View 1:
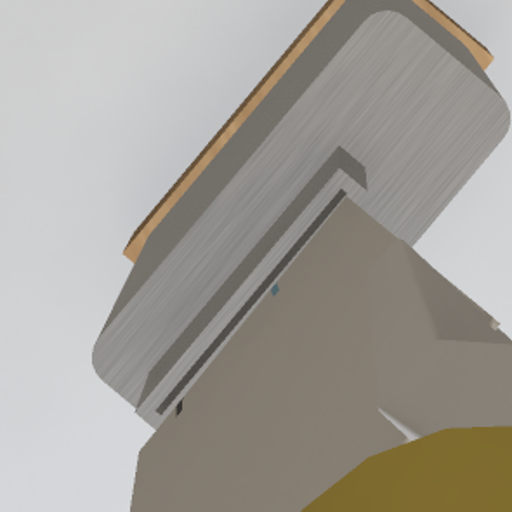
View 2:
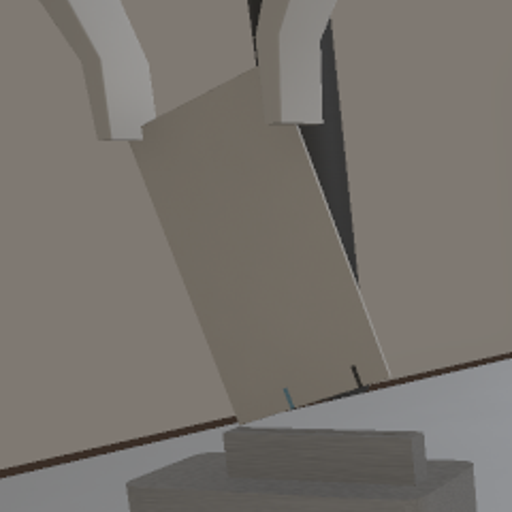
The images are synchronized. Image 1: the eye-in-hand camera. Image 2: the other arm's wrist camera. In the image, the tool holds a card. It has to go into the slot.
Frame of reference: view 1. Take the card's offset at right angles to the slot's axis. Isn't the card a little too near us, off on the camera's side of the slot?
Yes
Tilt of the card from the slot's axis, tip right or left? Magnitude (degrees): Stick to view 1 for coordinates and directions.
6 degrees left
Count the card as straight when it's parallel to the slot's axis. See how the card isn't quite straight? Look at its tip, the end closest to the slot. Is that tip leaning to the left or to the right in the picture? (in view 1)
Left
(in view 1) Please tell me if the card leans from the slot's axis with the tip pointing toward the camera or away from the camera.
Away
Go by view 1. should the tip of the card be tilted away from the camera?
no
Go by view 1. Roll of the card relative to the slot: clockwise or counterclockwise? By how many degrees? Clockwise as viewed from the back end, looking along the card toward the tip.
3 degrees clockwise
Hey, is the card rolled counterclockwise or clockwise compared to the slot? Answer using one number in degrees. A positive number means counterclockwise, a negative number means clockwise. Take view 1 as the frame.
-3
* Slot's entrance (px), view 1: (251, 301)
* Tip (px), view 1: (249, 319)
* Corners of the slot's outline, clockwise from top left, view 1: (338, 192), (344, 196), (164, 411), (158, 407)
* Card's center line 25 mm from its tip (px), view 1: (258, 363)
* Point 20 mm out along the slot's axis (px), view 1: (239, 362)
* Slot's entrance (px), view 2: (320, 432)
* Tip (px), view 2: (312, 402)
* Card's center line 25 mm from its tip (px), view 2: (279, 315)
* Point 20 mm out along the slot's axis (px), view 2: (312, 360)
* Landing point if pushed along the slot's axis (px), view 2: (316, 432)
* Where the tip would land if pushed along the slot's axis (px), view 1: (253, 296)
